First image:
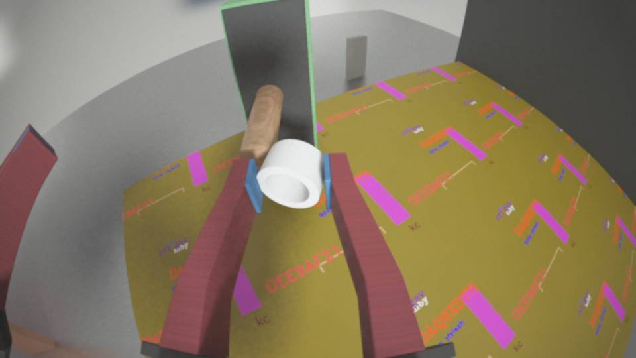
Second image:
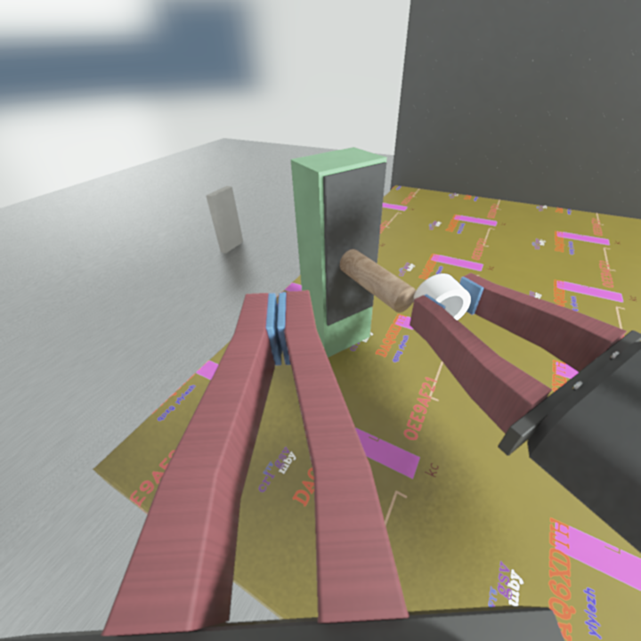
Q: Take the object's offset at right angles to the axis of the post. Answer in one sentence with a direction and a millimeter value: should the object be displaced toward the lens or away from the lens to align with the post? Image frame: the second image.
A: It should be displaced 18 mm toward the lens.
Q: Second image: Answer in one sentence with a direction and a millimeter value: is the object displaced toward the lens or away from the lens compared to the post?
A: It is displaced 18 mm away from the lens.
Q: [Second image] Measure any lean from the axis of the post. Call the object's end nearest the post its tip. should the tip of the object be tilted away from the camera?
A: no
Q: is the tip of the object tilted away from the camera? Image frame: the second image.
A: yes
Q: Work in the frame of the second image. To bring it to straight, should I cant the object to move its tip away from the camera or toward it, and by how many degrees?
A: Tip toward the camera, 11°
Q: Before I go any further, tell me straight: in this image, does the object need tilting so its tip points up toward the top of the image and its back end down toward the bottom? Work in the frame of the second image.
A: No
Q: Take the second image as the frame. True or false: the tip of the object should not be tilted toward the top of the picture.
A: True
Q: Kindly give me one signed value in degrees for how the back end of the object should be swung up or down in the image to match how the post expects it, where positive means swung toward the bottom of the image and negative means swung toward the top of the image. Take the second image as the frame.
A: -12°
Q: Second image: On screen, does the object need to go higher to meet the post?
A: No
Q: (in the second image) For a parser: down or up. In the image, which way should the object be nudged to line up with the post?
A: down
